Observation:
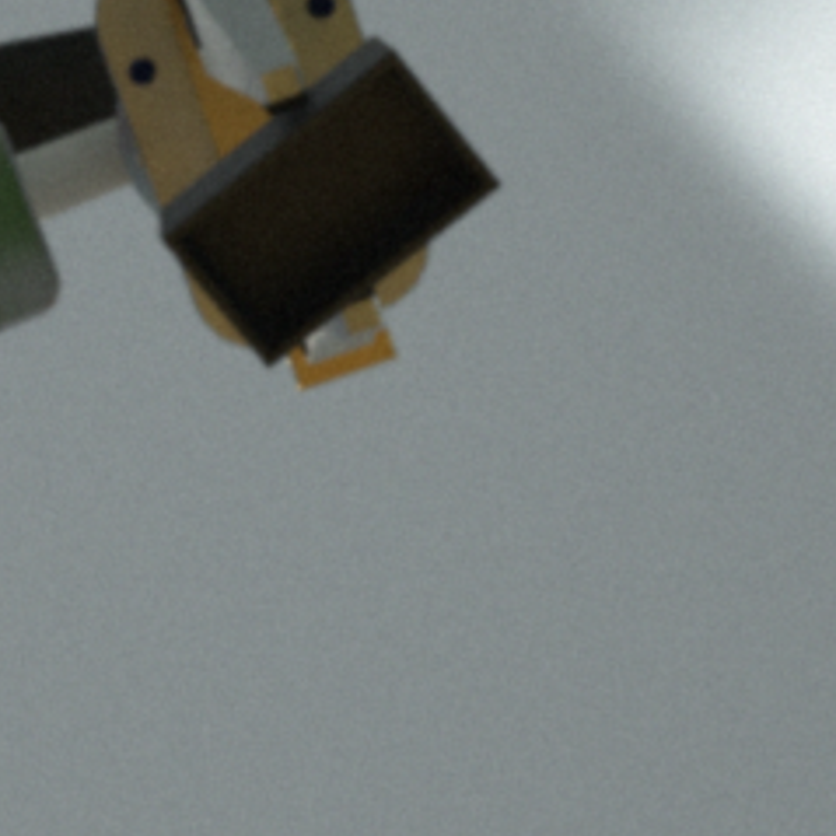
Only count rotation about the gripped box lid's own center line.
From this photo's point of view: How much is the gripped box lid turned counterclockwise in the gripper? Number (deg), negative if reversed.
19.7
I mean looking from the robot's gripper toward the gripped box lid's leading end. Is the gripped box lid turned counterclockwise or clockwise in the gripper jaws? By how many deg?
19.7° clockwise
